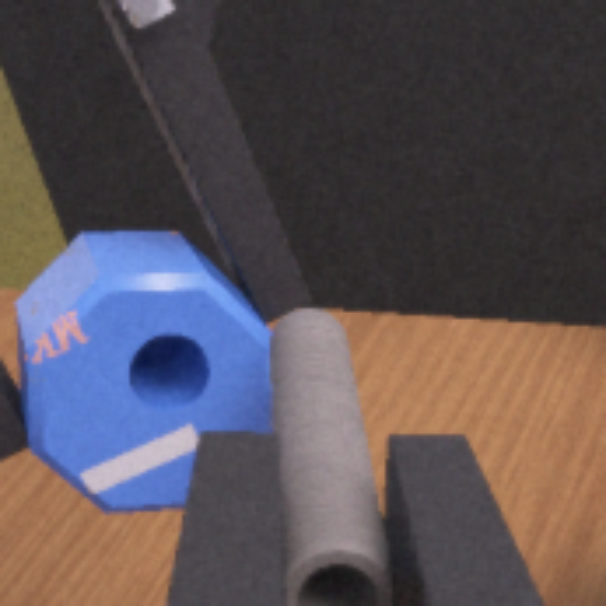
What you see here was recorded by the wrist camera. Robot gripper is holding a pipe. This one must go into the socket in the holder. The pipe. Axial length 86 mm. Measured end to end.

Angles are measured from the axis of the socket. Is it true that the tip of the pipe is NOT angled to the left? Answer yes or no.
yes
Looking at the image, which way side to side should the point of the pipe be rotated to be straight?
Left
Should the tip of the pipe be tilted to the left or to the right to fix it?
The tip should be tilted to the left.
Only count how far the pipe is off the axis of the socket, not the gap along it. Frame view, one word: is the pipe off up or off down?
up
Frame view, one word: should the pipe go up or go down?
down
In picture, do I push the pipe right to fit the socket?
No
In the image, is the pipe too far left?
No
